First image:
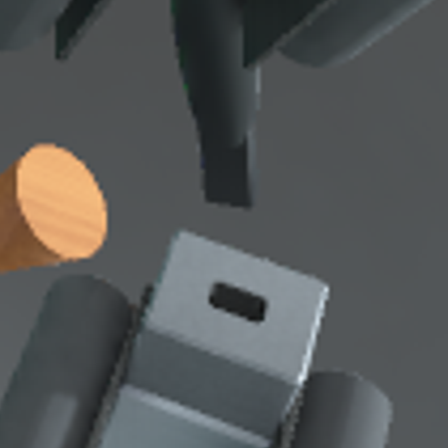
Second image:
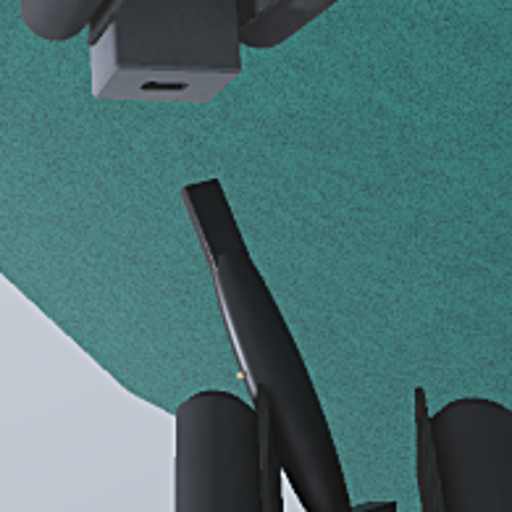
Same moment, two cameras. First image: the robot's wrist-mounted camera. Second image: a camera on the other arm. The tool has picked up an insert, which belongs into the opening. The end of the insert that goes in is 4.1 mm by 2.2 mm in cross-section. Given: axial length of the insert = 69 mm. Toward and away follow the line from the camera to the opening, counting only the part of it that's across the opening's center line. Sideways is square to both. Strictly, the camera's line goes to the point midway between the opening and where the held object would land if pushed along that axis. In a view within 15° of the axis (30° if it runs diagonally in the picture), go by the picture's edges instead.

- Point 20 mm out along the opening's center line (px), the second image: (175, 271)
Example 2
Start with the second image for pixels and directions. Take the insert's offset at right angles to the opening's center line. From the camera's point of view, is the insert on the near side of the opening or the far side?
The far side.
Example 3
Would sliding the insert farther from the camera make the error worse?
Yes
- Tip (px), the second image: (198, 184)
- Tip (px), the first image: (231, 196)
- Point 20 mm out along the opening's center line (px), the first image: (303, 148)
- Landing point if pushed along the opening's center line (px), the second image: (192, 92)
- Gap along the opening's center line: 10.5 mm
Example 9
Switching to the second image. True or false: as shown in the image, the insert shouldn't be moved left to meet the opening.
False
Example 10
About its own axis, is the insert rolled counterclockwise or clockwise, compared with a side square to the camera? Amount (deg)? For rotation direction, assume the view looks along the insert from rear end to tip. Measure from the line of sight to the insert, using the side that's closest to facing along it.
Hard to tell from this view: probably between 34.0° clockwise and 2.0° clockwise. I'd look again from closer, or from another side.
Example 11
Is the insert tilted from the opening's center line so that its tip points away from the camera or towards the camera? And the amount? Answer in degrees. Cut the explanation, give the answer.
Away, 0.7°
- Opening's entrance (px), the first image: (237, 301)
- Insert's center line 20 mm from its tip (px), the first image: (216, 24)
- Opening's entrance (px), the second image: (164, 86)
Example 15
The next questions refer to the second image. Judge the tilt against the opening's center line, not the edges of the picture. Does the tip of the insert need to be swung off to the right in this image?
Yes.
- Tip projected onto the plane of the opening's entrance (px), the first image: (201, 272)
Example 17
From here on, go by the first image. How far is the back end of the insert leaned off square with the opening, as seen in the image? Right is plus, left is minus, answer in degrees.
-16.1°
